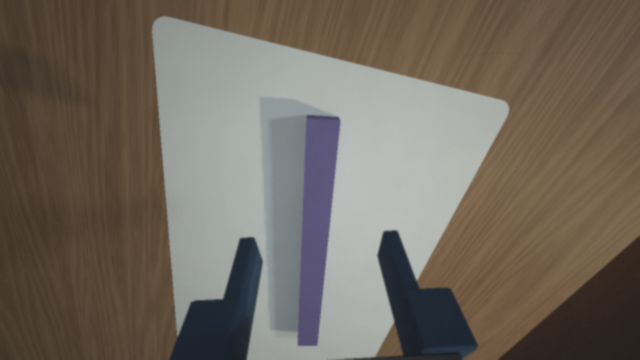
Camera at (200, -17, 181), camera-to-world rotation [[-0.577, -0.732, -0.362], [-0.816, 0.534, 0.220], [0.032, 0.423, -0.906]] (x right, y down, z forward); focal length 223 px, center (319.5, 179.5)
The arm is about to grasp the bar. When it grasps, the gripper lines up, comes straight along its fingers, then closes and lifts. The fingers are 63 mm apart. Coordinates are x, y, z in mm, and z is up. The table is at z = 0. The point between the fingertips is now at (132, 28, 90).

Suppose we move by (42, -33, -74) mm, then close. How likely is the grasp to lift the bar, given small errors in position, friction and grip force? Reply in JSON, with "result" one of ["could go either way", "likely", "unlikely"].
{"result": "could go either way"}

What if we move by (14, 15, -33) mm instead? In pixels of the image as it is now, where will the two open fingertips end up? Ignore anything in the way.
(238, 211) and (335, 206)

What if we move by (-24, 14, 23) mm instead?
(261, 327) and (391, 320)
